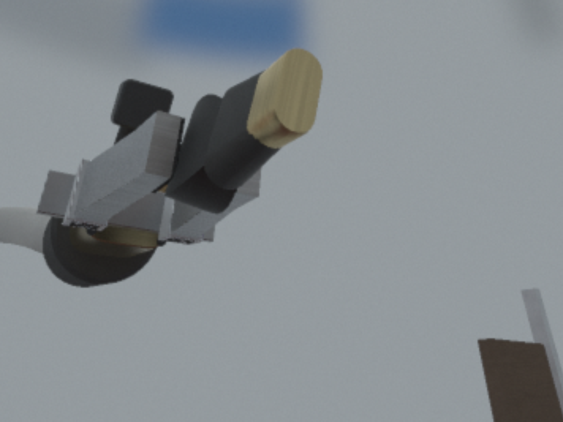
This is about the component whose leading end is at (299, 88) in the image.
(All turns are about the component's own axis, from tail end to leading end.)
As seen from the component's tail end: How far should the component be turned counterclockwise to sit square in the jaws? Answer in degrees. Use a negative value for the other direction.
-8
